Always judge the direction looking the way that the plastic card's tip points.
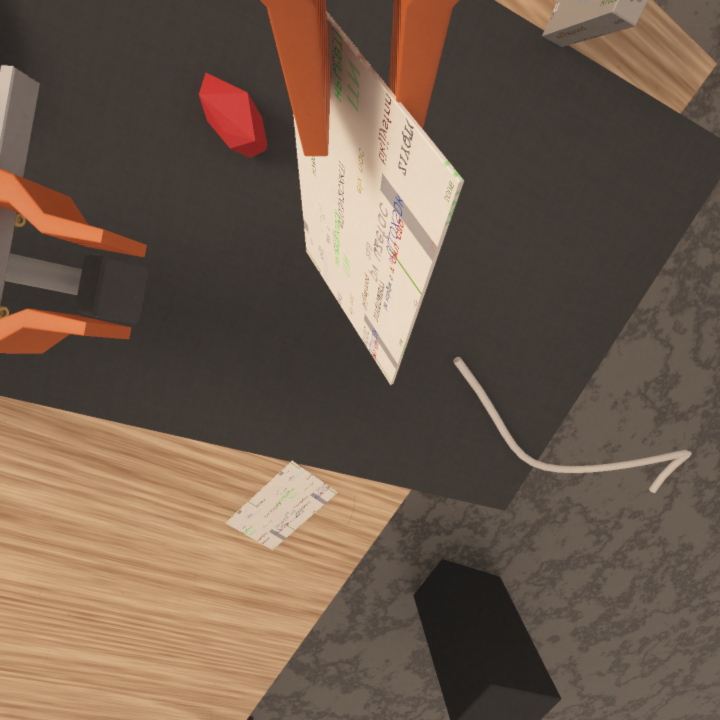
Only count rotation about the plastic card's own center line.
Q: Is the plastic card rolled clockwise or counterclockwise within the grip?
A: Counterclockwise
